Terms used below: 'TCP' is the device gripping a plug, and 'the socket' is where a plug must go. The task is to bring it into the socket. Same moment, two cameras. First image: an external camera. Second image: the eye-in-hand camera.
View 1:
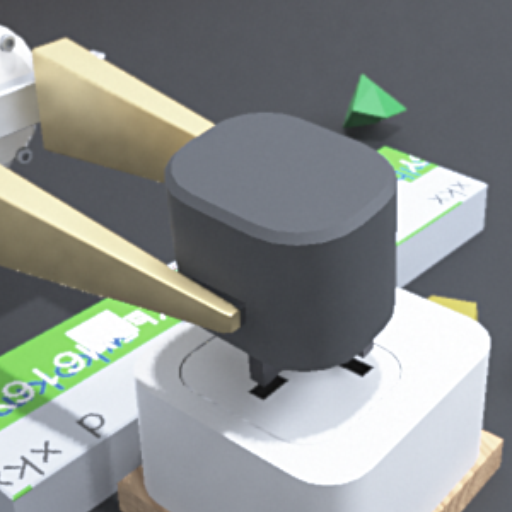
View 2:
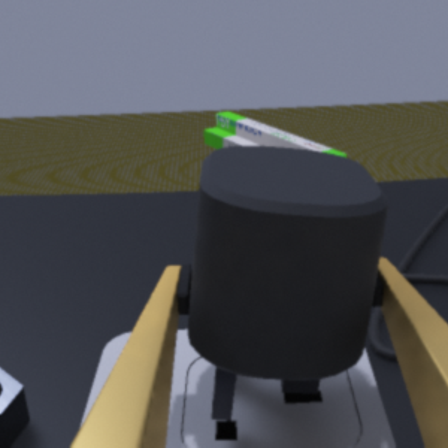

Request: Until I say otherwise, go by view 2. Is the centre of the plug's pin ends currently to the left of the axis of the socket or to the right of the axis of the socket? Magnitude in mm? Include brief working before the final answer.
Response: Lower end at (265, 388), socket at (269, 398)
Gap along the axis ≈ 3.4 mm
Pushed straight in, it lands at (265, 400)
Its miss has a component of 4.2 px left
Scale that way ≈ 4.51 px/mm
Offset = 4.2 / 4.51 = 0.9 mm
Final answer: Left, 0.9 mm
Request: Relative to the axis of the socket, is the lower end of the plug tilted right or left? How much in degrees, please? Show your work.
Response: Lower end at (265, 388)
50 mm back along its center line: (291, 171)
If it were straight, that would be at (261, 175)
The difference has a component of 30.7 px right
At about 5.13 px/mm, that's 30.7 / 5.13 = 6.0 mm
Its back end leans asin(6.0 / 50) = 7° that way, so its lower end points left
Final answer: Left, 7 deg
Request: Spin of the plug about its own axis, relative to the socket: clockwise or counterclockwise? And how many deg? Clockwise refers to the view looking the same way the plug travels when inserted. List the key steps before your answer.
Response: Across its lower end, its midline runs from (212, 384) to (316, 390)
Matched to the socket, that would run from (212, 384) to (316, 390)
So it's rolled about 0°
Final answer: 0 deg
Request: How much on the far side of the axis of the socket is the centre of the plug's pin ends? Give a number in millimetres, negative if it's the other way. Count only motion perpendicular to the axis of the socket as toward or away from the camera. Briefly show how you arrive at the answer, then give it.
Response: View 2: lower end at (265, 388), socket at (269, 398)
View 1: lower end at (291, 353), socket at (290, 368)
Let g be the gap along the axis, d the offset away from view 2's camera, and s the offset to the right in view 2
s ≈ -0.9 mm
In view 2 it looks 2.4 mm out along the axis: 0.8 g + 0.6 d = 2.4
In view 1 it looks 3.3 mm out along the axis: 0.78 g - 0.42 d - 0.46 s = 3.3
Solving: g = 3.4 mm, d = -0.5 mm
Final answer: -0.5
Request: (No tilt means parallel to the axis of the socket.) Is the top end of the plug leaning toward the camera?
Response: No
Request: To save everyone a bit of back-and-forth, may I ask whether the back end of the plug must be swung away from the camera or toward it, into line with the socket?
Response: Toward
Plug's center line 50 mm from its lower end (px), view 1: (279, 167)
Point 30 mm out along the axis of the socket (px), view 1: (289, 253)
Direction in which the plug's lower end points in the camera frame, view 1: [0.02, 0.83, 0.56]
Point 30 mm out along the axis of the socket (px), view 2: (268, 281)
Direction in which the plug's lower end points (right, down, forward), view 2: [-0.09, 0.99, 0.15]
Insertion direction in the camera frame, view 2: [0.03, 0.98, 0.20]
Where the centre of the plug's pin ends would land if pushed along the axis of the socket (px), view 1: (291, 365)
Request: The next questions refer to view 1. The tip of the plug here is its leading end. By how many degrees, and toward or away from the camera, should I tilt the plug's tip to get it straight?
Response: 7 degrees, toward the camera.
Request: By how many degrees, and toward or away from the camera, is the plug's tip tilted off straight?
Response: 7 degrees, away from the camera.
